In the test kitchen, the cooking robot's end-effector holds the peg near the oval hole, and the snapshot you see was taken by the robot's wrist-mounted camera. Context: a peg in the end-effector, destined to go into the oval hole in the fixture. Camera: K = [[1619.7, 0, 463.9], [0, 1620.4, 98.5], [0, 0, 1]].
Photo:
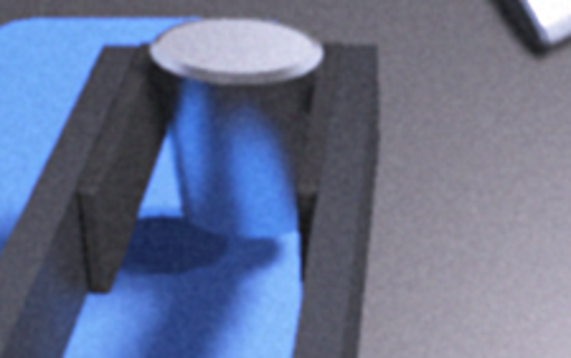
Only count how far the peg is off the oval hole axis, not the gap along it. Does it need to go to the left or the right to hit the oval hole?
left
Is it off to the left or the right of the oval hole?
right
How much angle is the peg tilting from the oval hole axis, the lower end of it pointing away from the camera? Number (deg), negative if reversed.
-3.3
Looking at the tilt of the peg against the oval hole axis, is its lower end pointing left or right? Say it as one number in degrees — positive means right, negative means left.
+0.5
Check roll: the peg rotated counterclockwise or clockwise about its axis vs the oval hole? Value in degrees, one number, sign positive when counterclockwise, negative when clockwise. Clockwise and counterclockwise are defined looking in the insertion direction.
-3.7
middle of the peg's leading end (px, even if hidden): (250, 211)
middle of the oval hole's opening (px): (159, 242)
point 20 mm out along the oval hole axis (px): (145, 179)
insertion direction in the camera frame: [-0.10, 0.40, 0.91]
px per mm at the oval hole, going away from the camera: 8.4
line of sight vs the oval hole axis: 19.0 degrees
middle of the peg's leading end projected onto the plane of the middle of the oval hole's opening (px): (252, 240)
